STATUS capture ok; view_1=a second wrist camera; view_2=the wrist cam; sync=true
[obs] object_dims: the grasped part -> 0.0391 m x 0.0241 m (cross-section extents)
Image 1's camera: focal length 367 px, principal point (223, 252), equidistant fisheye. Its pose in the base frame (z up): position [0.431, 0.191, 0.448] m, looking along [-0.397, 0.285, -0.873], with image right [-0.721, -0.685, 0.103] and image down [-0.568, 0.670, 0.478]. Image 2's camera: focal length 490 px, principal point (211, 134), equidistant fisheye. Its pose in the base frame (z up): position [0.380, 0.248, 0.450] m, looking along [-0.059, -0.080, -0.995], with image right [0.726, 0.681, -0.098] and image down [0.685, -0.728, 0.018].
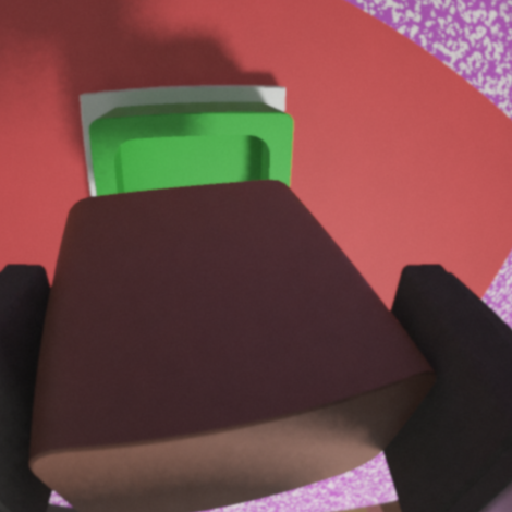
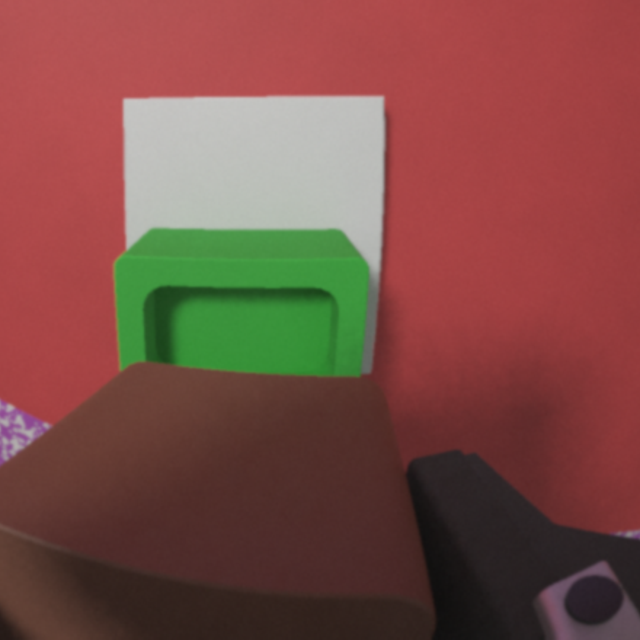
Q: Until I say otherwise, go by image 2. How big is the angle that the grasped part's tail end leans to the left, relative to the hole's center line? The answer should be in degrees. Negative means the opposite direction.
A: 8
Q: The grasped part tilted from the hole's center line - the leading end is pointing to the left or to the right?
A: right
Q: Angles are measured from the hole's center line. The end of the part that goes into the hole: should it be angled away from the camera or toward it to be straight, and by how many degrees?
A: Toward the camera, 7°
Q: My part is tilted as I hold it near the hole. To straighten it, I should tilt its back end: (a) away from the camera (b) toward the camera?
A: a
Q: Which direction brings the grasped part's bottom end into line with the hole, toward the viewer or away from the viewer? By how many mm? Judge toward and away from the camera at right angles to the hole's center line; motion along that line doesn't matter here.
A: 0.2 mm away
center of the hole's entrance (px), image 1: (193, 184)
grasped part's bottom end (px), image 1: (184, 247)
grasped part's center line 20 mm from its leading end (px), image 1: (207, 330)
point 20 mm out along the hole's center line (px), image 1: (195, 212)
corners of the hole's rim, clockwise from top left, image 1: (112, 140), (271, 135), (266, 225), (122, 232)
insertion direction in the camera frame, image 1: [-0.10, -0.48, 0.87]
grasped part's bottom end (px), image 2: (245, 444)
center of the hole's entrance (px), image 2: (239, 344)
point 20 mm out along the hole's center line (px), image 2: (234, 391)
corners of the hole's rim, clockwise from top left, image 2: (141, 284), (340, 286), (332, 394), (147, 390)
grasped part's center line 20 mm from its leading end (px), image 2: (214, 524)
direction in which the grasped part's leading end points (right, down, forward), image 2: [0.23, 0.11, 0.97]
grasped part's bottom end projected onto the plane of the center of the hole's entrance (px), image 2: (251, 344)
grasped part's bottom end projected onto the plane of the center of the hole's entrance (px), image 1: (183, 184)
